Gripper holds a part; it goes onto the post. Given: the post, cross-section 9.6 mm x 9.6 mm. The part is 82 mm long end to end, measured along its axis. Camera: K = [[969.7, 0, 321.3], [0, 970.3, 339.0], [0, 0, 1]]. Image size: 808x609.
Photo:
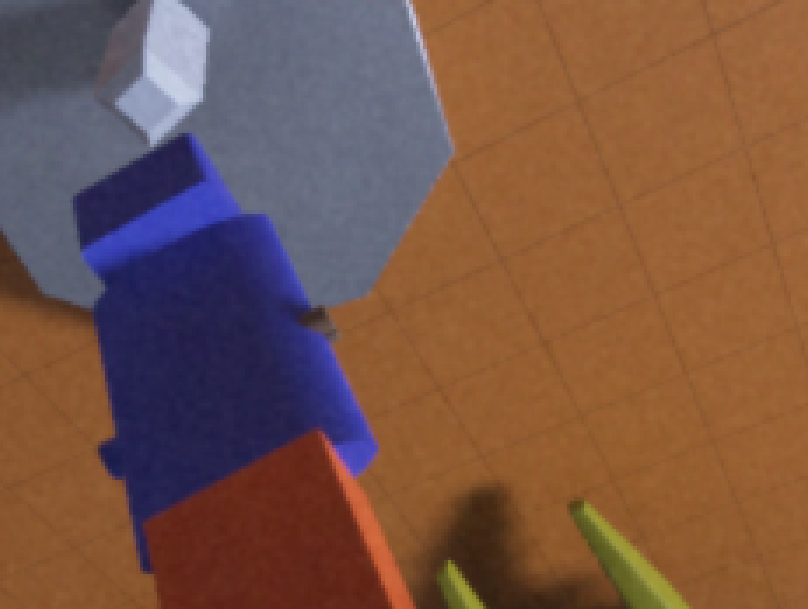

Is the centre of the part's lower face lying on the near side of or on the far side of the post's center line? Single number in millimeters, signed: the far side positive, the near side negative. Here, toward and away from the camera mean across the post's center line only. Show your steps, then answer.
Leading end at (164, 213), post at (146, 104)
Gap along the axis ≈ 19.1 mm
Pushed straight on, it lands at (174, 136)
Its miss has a component of 26.0 px to the far side
Scale that way ≈ 7.34 px/mm
Offset = 26.0 / 7.34 = 3.5 mm
Final answer: 3.5

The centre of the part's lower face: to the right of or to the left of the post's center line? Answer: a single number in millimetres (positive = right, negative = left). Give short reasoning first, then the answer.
Leading end at (164, 213), post at (146, 104)
Gap along the axis ≈ 19.1 mm
Pushed straight on, it lands at (174, 136)
Its miss has a component of 32.0 px right
Scale that way ≈ 8.14 px/mm
Offset = 32.0 / 8.14 = 3.9 mm
Final answer: 3.9

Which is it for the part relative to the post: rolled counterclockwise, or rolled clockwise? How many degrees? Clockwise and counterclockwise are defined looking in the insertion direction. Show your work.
Across its leading end, its midline runs from (106, 245) to (222, 179)
Matched to the post, that would run from (119, 258) to (210, 165)
So it's rolled about 18° clockwise
Final answer: 18° clockwise

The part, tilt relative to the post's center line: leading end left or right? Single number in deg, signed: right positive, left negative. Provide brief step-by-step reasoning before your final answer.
Leading end at (164, 213)
50 mm back along its center line: (276, 563)
If it were straight, that would be at (117, 574)
The difference has a component of 155.2 px right
At about 13.92 px/mm, that's 155.2 / 13.92 = 11.1 mm
Its tail end leans asin(11.1 / 50) = 13° that way, so its leading end points left
Final answer: -13
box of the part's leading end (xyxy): [67, 127, 252, 290]
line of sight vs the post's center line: 25°
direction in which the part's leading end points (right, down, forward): [-0.28, -0.61, 0.74]
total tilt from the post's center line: 13°
